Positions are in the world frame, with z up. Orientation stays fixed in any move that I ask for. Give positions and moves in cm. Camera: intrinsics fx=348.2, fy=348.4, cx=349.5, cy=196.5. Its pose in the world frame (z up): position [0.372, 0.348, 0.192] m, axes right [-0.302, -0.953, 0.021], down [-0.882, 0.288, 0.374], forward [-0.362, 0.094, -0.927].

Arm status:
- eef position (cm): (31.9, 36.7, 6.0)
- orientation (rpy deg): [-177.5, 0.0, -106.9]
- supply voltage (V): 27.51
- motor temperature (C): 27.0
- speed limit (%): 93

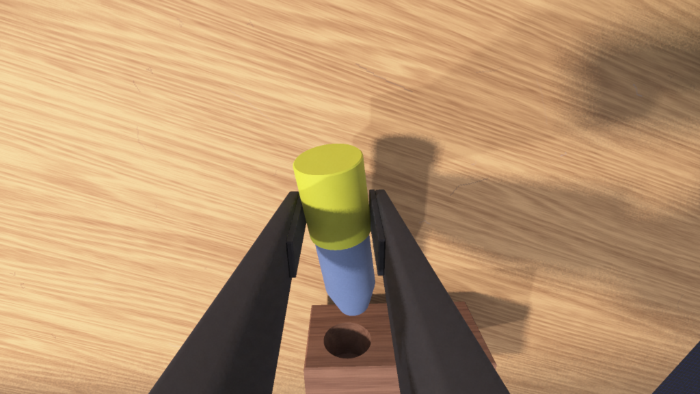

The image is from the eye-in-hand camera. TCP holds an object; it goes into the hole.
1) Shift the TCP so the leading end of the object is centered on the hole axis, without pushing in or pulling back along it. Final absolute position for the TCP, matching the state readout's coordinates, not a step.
(32.0, 37.0, 6.3)
